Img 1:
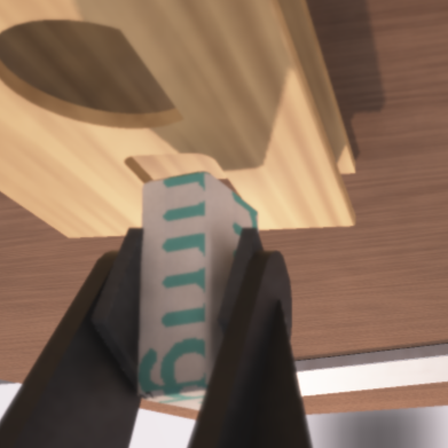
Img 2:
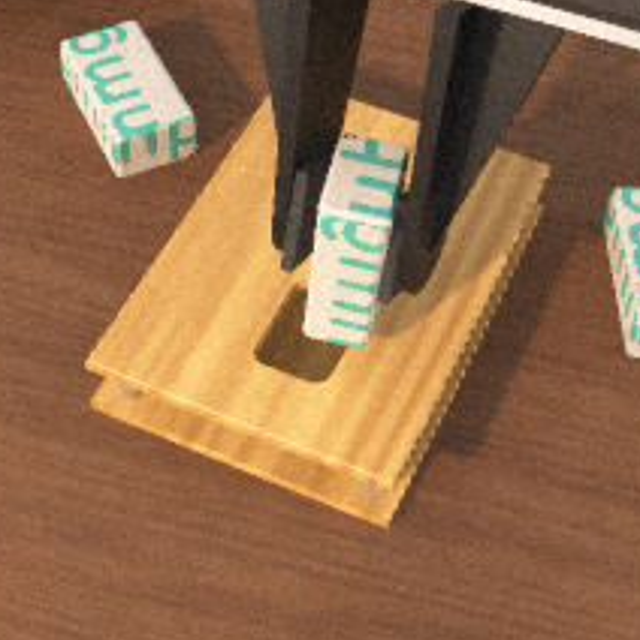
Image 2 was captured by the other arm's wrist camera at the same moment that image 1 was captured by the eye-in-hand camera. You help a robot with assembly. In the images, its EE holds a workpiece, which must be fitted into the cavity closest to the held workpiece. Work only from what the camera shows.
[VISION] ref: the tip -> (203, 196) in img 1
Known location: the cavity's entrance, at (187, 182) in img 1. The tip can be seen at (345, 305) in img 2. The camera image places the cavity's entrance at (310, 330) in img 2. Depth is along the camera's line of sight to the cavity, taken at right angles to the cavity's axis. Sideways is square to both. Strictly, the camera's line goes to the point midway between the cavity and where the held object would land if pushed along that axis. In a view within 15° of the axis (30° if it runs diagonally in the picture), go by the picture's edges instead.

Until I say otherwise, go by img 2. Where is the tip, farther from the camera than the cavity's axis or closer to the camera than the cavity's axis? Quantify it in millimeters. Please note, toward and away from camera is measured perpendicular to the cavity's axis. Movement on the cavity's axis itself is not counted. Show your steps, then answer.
Img 2: tip at (345, 305), cavity at (310, 330)
Img 1: tip at (203, 196), cavity at (187, 182)
Let g be the gap along the axis, d the offset away from img 2's camera, and s the offset to the right in img 2
s ≈ 6.0 mm
In img 2 it looks 4.9 mm out along the axis: 0.61 g + 0.79 d - 0.01 s = 4.9
In img 1 it looks 2.0 mm out along the axis: 0.91 g - 0.3 d - 0.28 s = 2.0
Solving: g = 4.9 mm, d = 2.5 mm
Answer: Farther, 2.5 mm

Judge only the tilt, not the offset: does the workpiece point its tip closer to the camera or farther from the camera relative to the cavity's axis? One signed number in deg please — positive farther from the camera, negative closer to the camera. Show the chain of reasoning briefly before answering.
Tip at (345, 305)
30 mm back along its center line: (362, 198)
If it were straight, that would be at (353, 194)
The difference has a component of 2.8 px closer to the camera
At about 4.33 px/mm, that's 2.8 / 4.33 = 0.6 mm
Its tail end leans asin(0.6 / 30) = 1° that way, so its tip points farther from the camera
Answer: 1

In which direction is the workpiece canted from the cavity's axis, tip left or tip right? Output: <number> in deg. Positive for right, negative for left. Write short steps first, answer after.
Tip at (345, 305)
30 mm back along its center line: (362, 198)
If it were straight, that would be at (353, 194)
The difference has a component of 8.9 px right
At about 5.91 px/mm, that's 8.9 / 5.91 = 1.5 mm
Its tail end leans asin(1.5 / 30) = 3° that way, so its tip points left
Answer: -3

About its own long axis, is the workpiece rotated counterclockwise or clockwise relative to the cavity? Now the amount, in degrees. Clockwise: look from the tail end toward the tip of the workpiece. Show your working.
Across its tip, its midline runs from (317, 298) to (373, 312)
Matched to the cavity, that would run from (318, 294) to (372, 316)
So it's rolled about 11° counterclockwise
Answer: Counterclockwise, 11 degrees

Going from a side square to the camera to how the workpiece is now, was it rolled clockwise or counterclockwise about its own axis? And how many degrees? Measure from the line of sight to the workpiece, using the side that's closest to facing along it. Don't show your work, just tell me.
Clockwise, 5 degrees

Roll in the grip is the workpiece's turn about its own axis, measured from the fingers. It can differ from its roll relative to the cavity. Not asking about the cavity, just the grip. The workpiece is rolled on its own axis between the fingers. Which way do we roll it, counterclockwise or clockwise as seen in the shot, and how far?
Clockwise, 11°

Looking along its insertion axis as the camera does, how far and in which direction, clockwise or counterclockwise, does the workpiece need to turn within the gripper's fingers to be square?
It needs to turn 11° clockwise in the fingers.
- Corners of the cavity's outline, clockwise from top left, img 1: (117, 156), (209, 152), (247, 205), (168, 208)
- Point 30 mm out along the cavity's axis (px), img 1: (176, 344)
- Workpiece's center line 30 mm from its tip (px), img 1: (204, 366)
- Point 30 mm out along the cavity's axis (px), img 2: (316, 222)
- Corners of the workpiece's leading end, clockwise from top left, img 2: (327, 263), (383, 276), (363, 349), (306, 335)
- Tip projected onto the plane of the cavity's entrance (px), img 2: (344, 322)
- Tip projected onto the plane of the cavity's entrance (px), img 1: (205, 170)
